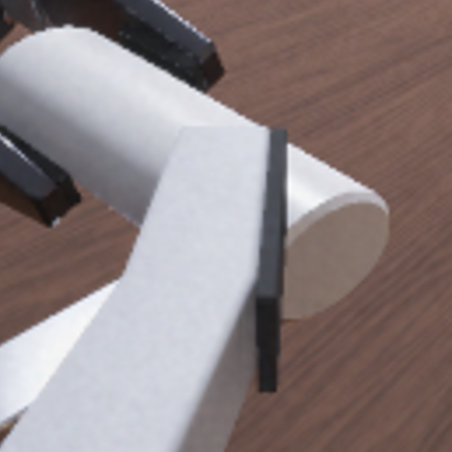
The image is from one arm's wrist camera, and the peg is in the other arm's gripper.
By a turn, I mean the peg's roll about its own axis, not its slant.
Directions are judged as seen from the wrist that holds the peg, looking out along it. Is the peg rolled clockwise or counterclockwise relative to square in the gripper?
Counterclockwise

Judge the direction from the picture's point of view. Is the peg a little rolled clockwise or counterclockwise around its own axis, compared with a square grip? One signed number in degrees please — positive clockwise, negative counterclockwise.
30

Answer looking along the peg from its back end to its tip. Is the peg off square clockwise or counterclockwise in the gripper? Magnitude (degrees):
30° counterclockwise
